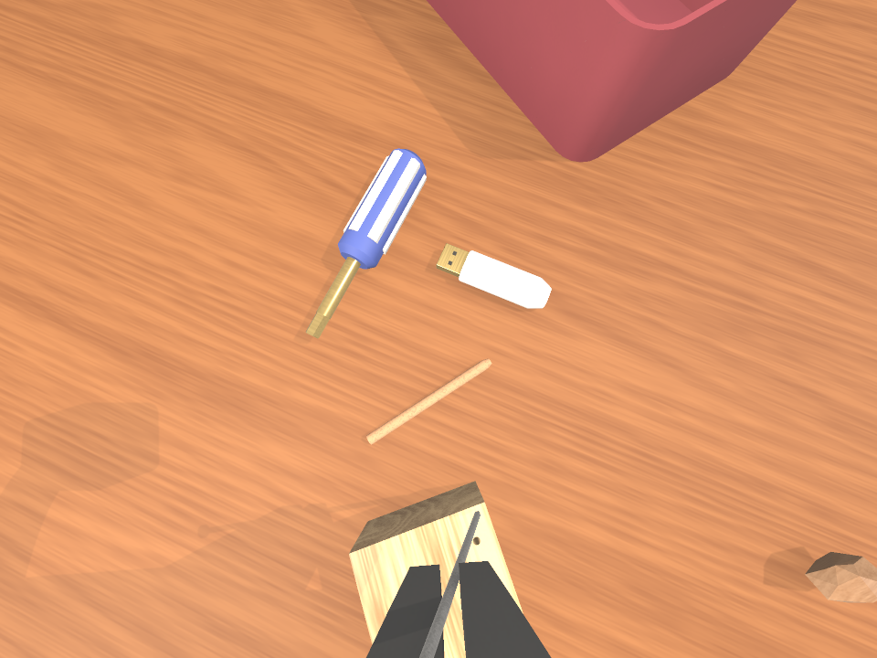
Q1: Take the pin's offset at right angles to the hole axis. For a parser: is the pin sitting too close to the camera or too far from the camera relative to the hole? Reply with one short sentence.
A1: It is too close to the camera.
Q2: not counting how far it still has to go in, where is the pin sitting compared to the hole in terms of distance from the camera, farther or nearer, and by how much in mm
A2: nearer, 9 mm
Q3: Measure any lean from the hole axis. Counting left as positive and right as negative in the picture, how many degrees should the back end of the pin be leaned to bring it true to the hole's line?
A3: -14.3°
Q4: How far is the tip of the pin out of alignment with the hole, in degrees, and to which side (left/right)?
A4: 14.3 degrees, right
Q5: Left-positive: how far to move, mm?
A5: 3 mm
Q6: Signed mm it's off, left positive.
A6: -3 mm
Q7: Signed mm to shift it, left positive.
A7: 3 mm
